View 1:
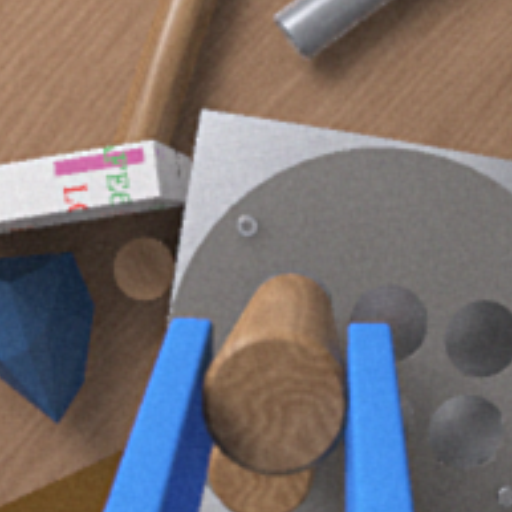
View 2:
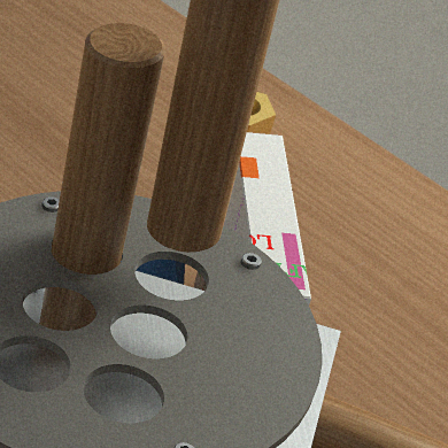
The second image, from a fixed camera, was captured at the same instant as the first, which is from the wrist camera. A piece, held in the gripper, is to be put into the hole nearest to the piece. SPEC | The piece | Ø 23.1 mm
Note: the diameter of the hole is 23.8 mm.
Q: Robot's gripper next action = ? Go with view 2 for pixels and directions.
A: It's lined up and straight, so guide it straight in.
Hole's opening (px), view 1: (293, 309)
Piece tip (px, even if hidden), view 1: (290, 315)
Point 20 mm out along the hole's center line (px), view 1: (290, 316)
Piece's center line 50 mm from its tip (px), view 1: (286, 341)
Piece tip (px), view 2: (183, 230)
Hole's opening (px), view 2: (171, 275)
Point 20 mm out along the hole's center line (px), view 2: (183, 227)
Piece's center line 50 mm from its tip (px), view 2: (212, 98)
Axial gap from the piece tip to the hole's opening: 18.8 mm
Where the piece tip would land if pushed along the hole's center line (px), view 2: (172, 275)
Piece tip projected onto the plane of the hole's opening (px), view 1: (293, 309)
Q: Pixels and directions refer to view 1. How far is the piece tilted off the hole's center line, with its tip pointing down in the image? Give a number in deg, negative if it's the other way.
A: -1
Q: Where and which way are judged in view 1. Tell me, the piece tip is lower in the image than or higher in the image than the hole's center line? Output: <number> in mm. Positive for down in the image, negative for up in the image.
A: -0.1
